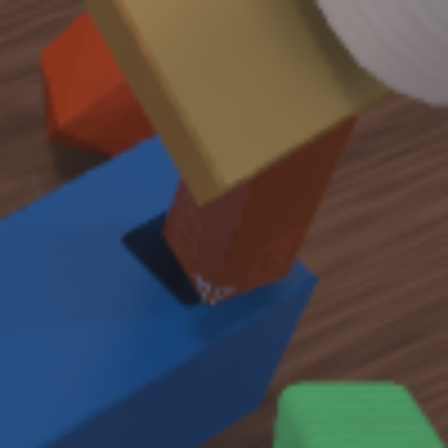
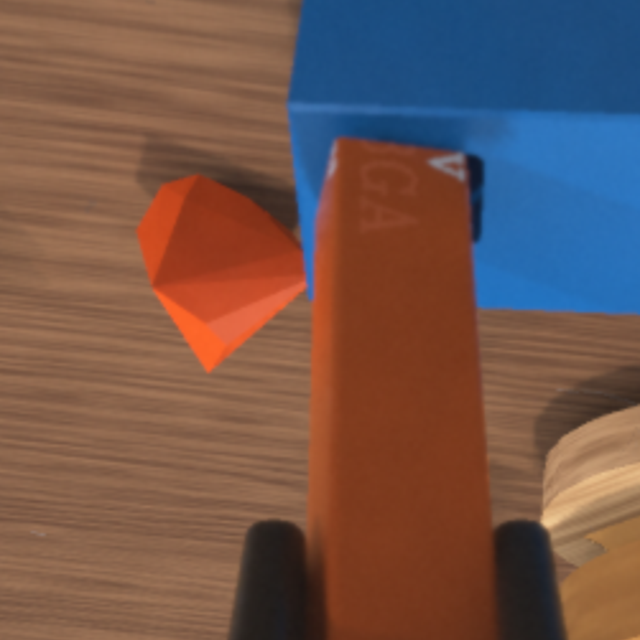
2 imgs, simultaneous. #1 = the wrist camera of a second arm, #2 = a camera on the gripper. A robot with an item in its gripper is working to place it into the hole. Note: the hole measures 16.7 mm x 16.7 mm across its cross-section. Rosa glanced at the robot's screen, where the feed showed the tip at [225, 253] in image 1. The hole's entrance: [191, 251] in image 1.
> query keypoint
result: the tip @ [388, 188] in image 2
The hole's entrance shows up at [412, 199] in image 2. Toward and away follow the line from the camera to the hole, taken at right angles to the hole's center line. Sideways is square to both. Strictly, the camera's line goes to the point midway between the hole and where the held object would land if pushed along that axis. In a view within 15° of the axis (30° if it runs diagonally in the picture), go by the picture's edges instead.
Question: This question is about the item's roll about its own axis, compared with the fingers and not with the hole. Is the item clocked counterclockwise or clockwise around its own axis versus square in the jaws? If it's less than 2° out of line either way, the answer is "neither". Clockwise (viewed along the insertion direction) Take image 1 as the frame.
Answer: Clockwise

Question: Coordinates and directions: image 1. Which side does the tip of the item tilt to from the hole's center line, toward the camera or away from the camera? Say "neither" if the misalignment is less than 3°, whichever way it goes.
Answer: Away

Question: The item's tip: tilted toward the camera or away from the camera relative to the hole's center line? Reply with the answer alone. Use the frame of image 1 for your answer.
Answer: Away

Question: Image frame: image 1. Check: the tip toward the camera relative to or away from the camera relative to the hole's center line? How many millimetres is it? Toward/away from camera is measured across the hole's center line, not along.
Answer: 0 mm

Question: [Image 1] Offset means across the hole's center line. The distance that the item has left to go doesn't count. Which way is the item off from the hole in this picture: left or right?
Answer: right

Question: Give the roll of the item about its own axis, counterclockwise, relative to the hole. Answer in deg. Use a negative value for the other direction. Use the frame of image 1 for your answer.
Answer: -13

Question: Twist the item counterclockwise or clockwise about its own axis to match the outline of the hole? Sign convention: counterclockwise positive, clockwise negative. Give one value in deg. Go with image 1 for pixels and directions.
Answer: 13
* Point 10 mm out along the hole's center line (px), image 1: [206, 210]
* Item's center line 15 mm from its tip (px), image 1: [246, 197]
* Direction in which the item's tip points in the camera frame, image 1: [-0.04, 0.49, 0.87]
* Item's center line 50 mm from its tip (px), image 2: [396, 581]
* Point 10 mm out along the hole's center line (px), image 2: [407, 265]
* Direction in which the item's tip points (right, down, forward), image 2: [-0.02, -0.77, 0.64]
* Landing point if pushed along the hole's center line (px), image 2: [390, 174]
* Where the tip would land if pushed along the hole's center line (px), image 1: [221, 262]

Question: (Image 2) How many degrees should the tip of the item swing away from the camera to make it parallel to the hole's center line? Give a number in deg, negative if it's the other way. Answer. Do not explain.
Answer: -3

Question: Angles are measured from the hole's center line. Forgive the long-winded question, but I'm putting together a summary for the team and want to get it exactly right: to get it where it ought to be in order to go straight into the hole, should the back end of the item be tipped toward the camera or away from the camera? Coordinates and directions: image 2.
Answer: Away
